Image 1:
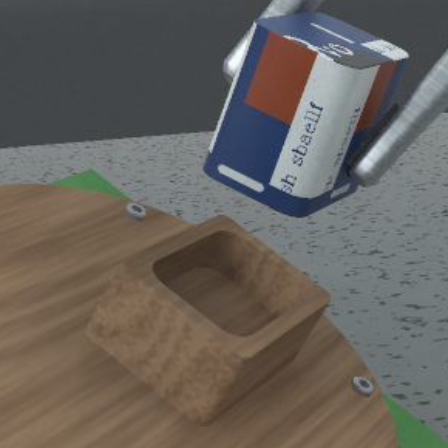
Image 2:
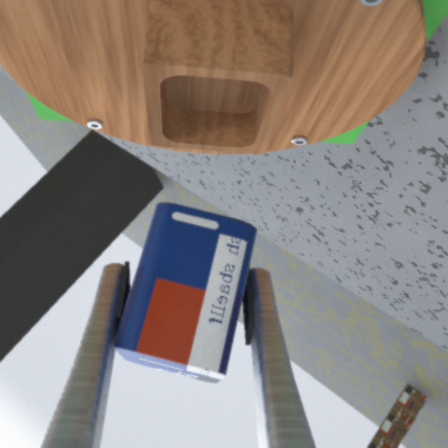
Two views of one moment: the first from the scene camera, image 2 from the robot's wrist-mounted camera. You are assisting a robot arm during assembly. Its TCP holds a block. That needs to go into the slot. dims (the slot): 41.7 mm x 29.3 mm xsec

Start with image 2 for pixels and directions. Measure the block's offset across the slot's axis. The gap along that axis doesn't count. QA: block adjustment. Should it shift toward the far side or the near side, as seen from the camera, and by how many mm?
Near side, 7.7 mm

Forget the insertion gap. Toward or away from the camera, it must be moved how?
Toward the camera

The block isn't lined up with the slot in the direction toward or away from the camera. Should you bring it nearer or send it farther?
Nearer

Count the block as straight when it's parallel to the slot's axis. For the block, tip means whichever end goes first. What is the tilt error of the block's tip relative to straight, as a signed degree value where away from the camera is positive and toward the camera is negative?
+2°

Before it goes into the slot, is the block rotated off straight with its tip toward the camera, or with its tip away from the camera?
It's rotated with its tip away from the camera.

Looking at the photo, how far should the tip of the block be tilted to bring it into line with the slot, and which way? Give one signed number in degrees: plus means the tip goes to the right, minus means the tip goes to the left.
-10°

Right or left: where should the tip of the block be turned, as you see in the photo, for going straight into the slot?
left

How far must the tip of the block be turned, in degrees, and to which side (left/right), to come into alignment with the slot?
10 degrees, left
